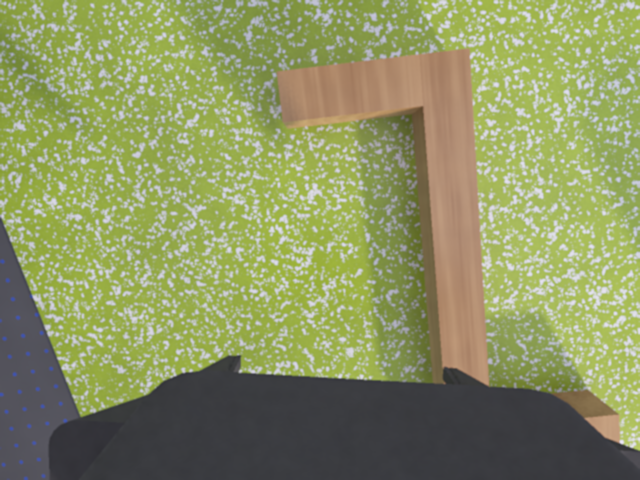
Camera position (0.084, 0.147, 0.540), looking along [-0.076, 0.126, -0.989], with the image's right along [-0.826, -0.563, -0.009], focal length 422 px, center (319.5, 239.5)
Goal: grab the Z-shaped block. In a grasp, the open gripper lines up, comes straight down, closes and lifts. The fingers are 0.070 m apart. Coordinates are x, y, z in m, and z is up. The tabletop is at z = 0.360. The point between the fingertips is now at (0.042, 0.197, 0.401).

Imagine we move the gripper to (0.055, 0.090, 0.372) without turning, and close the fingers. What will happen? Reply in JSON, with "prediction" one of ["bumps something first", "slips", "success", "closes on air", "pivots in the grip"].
{"prediction": "bumps something first"}

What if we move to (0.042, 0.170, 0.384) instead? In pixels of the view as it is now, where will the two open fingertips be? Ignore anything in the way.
(288, 285) and (473, 296)
